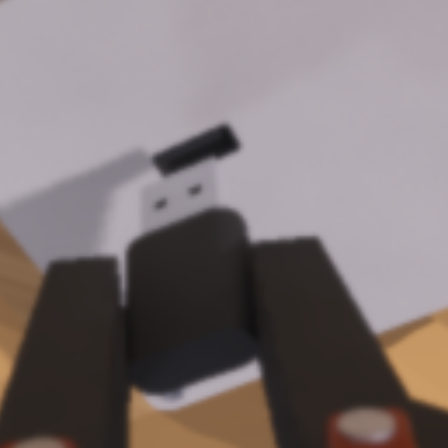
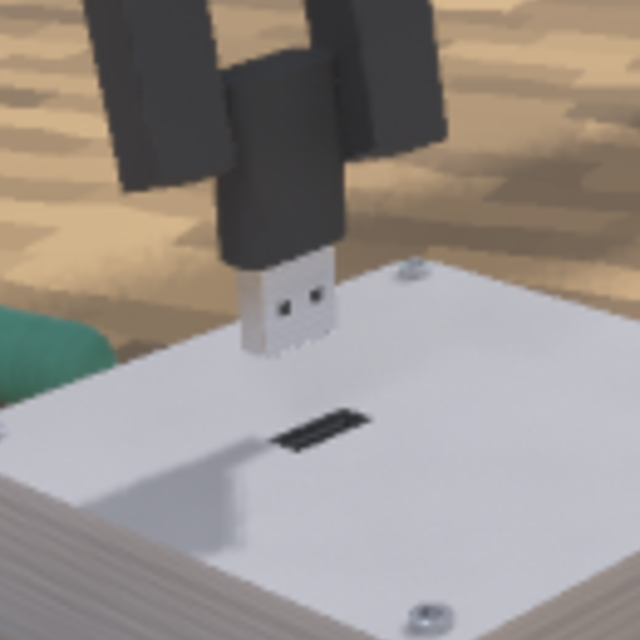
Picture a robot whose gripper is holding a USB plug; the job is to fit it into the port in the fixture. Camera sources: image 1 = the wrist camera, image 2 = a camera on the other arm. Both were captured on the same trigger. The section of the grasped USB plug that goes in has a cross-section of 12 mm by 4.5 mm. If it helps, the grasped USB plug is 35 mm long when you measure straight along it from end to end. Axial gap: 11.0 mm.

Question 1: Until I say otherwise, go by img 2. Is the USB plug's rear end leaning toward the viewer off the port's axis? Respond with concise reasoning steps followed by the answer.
Tip at [290, 341]
30 mm back along its center line: [275, 104]
If it were straight, that would be at [277, 101]
The difference has a component of 2.5 px toward the viewer
At about 2.33 px/mm, that's 2.5 / 2.33 = 1.1 mm
Its rear end leans asin(1.1 / 30) = 2° that way, so its tip points away from the viewer
Answer: Yes

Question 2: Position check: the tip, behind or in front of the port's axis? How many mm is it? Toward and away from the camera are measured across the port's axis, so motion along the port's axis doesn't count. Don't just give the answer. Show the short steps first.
Img 2: tip at [290, 341], port at [321, 429]
Img 1: tip at [183, 182], port at [196, 152]
Let g be the gap along the axis, d the offset away from img 2's camera, and s the offset to the right in img 2
s ≈ -3.1 mm
In img 2 it looks 10.9 mm out along the axis: 0.92 g + 0.4 d = 10.9
In img 1 it looks 4.0 mm out along the axis: 0.59 g - 0.76 d + 0.28 s = 4.0
Solving: g = 10.9 mm, d = 2.1 mm
Answer: 2.1 mm behind

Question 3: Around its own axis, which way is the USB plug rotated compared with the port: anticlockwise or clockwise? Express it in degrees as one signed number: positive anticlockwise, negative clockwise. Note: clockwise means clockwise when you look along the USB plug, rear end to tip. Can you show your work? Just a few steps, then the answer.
Across its tip, its midline runs from [253, 356] to [326, 325]
Matched to the port, that would run from [254, 356] to [326, 325]
So it's rolled about 1° clockwise
Answer: -1

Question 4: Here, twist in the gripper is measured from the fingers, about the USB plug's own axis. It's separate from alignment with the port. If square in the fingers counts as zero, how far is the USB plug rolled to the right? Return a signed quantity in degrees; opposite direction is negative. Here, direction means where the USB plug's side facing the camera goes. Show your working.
Across its tip, its midline runs from [253, 356] to [326, 325]
Square in the fingers, that would run from [243, 350] to [337, 331]
So it's rolled about 23° to the right
Answer: 23
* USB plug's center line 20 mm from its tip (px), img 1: [188, 279]
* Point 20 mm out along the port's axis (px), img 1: [204, 237]
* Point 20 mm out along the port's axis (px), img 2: [313, 275]
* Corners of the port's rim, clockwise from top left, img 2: [270, 440], [343, 409], [370, 419], [297, 450]
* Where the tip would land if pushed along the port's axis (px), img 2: [295, 424]
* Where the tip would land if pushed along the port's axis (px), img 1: [180, 137]
